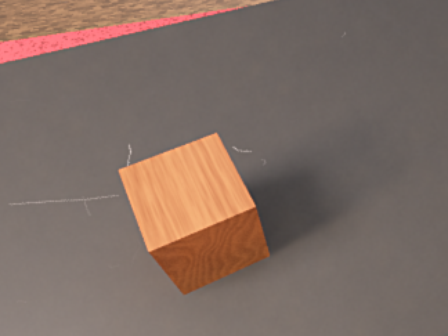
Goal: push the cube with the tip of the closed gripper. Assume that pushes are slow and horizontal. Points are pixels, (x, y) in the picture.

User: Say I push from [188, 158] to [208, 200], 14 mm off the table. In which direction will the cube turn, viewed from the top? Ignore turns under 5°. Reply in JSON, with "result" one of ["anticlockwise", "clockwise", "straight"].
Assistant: {"result": "clockwise"}
